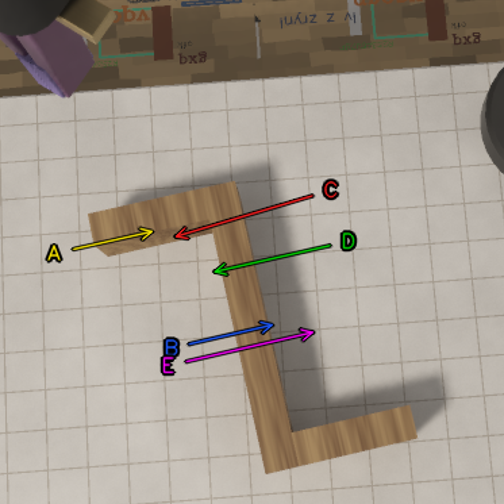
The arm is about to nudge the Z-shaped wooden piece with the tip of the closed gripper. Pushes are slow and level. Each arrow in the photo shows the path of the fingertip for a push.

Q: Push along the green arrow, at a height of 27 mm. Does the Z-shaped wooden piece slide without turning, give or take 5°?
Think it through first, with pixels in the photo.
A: The push goes from [330, 245] to [215, 271].
In the photo, it goes mostly left.
The center of mass is at [252, 327].
The push's line passes above the center of mass.
Pushing left, above the center of mass, turns it counterclockwise.
Answer: No.
